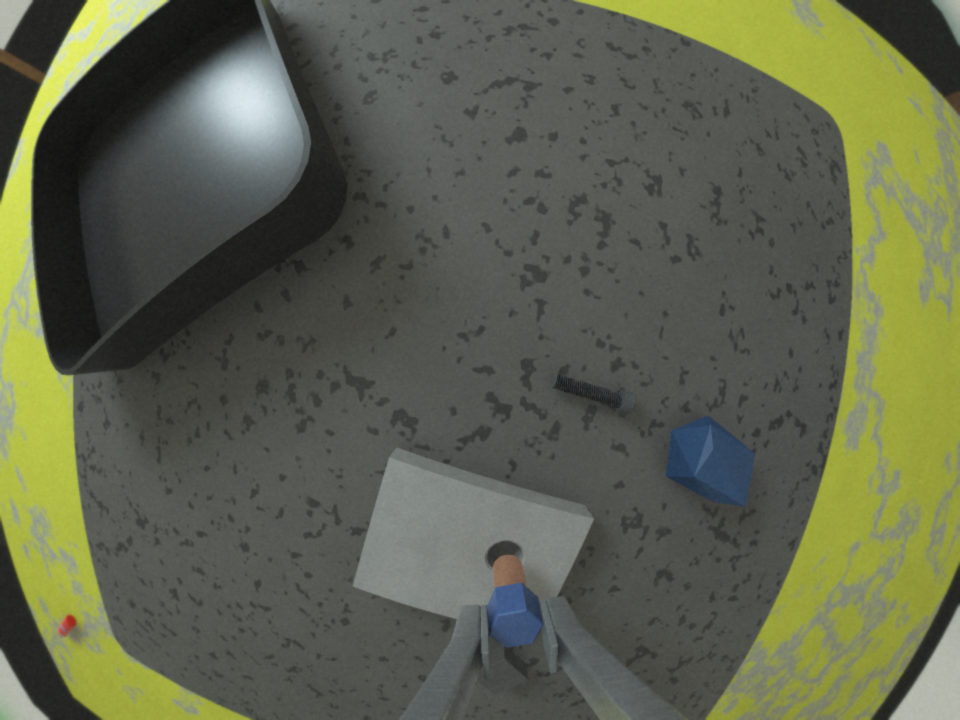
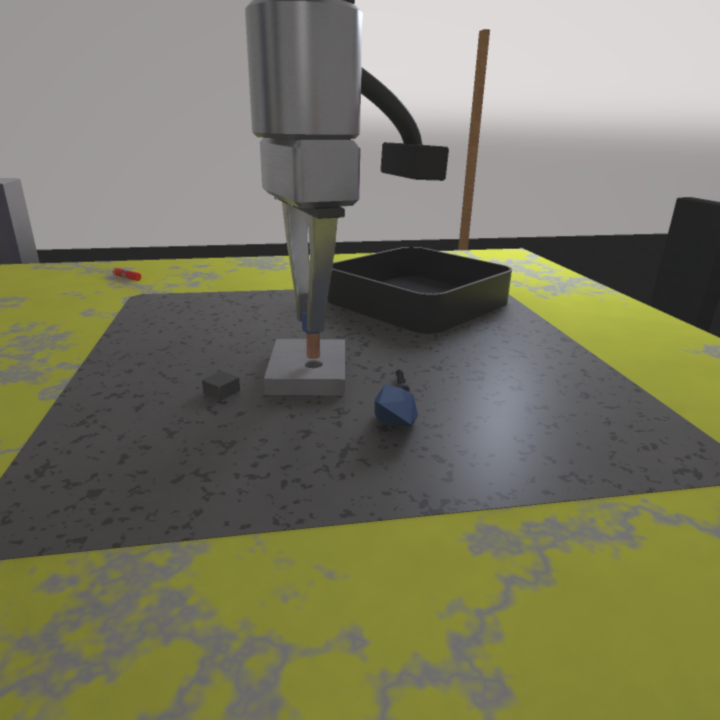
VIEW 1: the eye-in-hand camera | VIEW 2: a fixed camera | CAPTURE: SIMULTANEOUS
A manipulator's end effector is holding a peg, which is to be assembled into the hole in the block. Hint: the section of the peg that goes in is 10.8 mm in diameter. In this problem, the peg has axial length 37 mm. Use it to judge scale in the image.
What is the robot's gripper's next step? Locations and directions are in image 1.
It's lined up and straight, so guide it straight in.

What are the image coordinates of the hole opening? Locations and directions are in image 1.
(505, 557)

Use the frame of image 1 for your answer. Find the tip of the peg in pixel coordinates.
(507, 566)

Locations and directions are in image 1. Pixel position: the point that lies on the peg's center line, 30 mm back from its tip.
(514, 616)

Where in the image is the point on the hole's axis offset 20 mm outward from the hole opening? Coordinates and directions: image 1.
(509, 586)

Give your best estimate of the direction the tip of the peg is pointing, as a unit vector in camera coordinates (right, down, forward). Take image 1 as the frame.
[-0.01, -0.05, 1.00]

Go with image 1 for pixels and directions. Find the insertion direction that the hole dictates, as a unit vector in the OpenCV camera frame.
[-0.01, -0.05, 1.00]

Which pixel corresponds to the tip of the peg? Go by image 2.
(313, 356)

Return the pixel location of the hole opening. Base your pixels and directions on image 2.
(313, 364)

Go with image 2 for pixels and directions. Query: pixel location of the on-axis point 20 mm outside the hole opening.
(312, 341)

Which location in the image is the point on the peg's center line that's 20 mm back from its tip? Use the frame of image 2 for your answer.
(313, 332)

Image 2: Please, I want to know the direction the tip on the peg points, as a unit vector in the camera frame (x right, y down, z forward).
[-0.01, 0.91, 0.40]

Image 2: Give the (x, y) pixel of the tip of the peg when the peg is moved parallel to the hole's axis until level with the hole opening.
(313, 364)

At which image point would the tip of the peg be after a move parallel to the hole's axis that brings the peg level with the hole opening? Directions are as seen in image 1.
(506, 557)
